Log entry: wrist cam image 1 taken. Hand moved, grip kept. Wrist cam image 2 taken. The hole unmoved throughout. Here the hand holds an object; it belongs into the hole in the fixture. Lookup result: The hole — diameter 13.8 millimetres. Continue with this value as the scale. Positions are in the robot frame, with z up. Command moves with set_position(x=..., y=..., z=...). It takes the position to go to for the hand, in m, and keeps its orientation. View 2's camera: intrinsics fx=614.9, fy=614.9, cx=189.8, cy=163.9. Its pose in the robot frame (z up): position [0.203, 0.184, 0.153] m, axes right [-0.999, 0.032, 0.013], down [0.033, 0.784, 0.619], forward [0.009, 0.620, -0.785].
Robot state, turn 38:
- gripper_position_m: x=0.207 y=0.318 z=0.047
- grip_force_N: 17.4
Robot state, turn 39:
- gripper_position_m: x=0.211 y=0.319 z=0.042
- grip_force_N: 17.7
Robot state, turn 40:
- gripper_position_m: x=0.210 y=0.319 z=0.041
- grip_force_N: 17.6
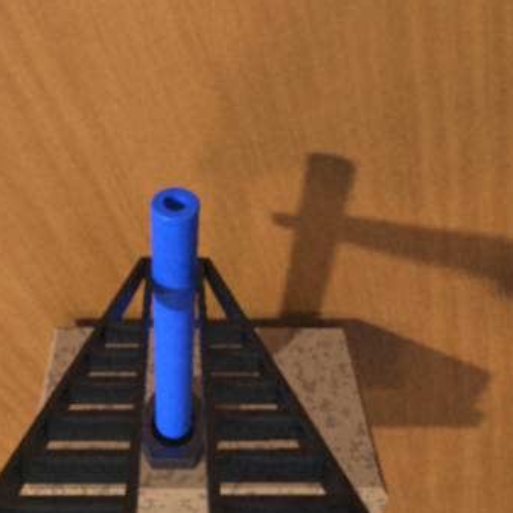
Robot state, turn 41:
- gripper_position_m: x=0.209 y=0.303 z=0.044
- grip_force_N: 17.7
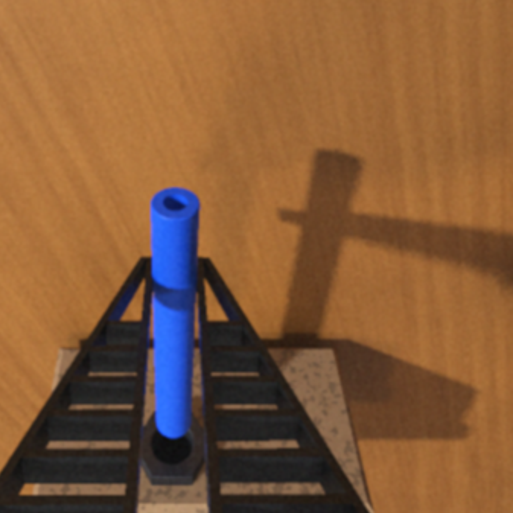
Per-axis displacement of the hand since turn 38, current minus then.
x=0.002 y=-0.015 z=-0.003

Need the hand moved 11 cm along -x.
set_position(x=0.099, y=0.303, z=0.044)

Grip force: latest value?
17.7 N
